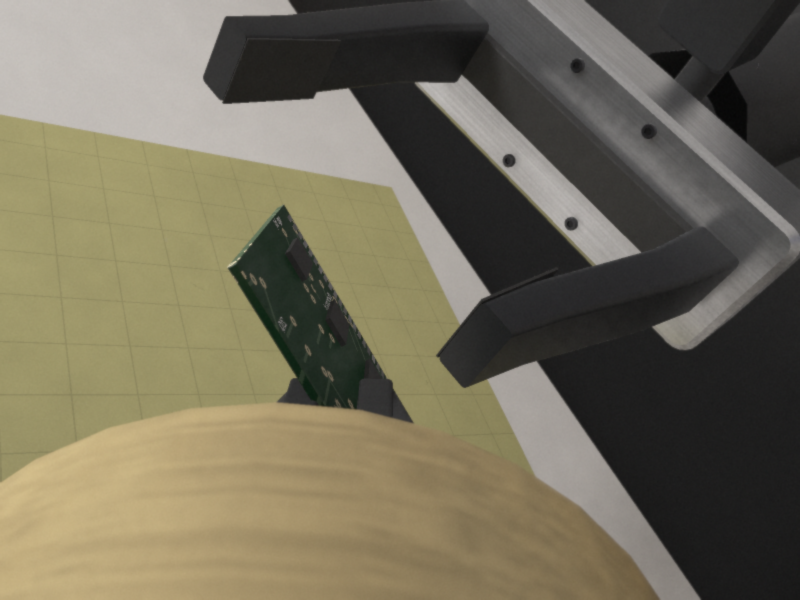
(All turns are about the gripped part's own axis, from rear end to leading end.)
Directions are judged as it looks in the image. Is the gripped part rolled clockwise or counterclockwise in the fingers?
counterclockwise
